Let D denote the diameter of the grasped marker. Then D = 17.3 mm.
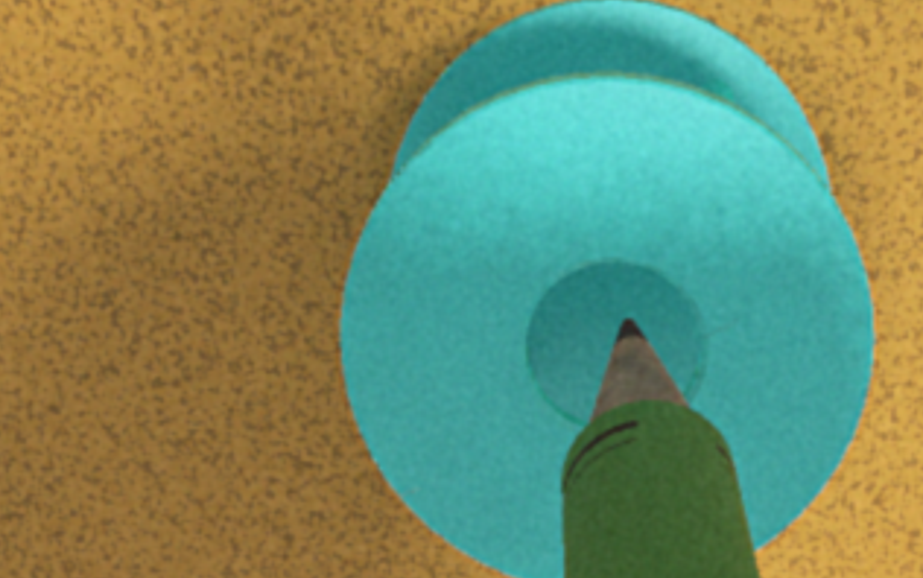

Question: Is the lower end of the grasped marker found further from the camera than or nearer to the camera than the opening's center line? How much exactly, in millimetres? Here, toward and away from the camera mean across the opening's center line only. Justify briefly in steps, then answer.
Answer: Leading end at (628, 324), opening at (613, 353)
Gap along the axis ≈ 10.0 mm
Pushed straight in, it lands at (628, 295)
Its miss has a component of 58.4 px nearer to the camera
Scale that way ≈ 7.69 px/mm
Offset = 58.4 / 7.69 = 7.6 mm
Answer: 7.6 mm nearer
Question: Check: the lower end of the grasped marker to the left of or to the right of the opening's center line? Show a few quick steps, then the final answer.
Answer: Leading end at (628, 324), opening at (613, 353)
Gap along the axis ≈ 10.0 mm
Pushed straight in, it lands at (628, 295)
Its miss has a component of 14.5 px to the right
Scale that way ≈ 7.85 px/mm
Offset = 14.5 / 7.85 = 1.8 mm
Answer: Right
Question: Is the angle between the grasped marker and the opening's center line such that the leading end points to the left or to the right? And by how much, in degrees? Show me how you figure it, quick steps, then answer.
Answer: Leading end at (628, 324)
50 mm back along its center line: (655, 535)
If it were straight, that would be at (630, 527)
The difference has a component of 25.2 px to the right
At about 10.73 px/mm, that's 25.2 / 10.73 = 2.3 mm
Its rear end leans asin(2.3 / 50) = 3° that way, so its leading end points to the left
Answer: 3° left
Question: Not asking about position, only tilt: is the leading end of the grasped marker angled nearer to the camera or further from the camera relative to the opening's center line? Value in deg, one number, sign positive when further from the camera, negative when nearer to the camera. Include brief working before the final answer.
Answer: If it were straight, the grasped marker would be seen about 21° from end-on
It's seen about 22° from end-on
Its rear end leans 22 - 21 = 1° further from the camera, so its leading end points nearer to the camera
Answer: -1
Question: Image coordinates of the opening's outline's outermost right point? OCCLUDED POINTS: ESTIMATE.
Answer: (701, 353)
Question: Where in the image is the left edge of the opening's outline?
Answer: (525, 353)
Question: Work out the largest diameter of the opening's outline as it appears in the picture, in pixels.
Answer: 177
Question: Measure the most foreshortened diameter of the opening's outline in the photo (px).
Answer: 170
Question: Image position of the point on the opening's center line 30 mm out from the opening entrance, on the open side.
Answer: (612, 457)
